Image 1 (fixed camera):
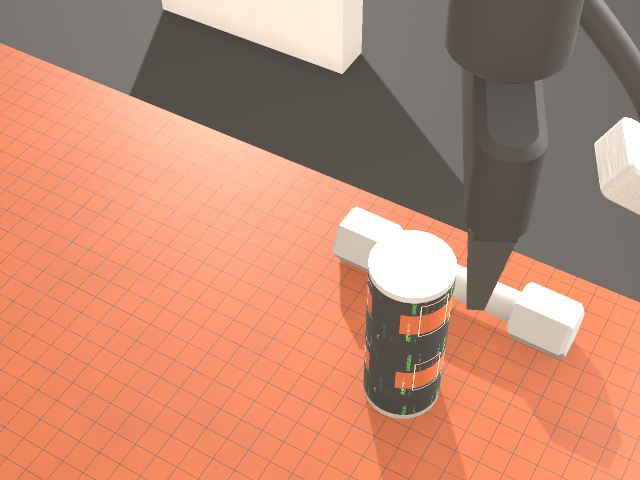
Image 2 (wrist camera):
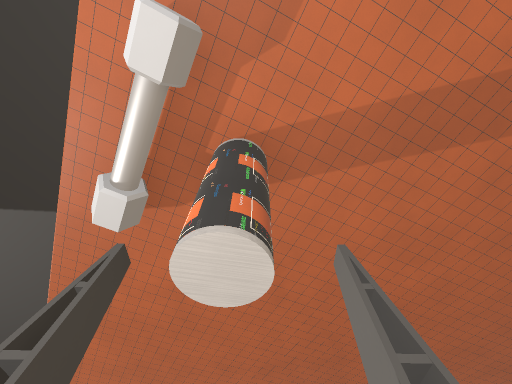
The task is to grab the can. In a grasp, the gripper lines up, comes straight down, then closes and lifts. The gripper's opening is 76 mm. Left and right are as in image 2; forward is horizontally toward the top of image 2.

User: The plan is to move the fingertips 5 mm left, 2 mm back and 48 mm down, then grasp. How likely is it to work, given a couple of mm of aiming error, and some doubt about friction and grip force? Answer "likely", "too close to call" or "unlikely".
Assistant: unlikely

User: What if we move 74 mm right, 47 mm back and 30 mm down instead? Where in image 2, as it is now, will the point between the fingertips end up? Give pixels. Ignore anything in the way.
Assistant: (372, 279)

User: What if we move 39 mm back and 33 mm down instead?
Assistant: (240, 264)
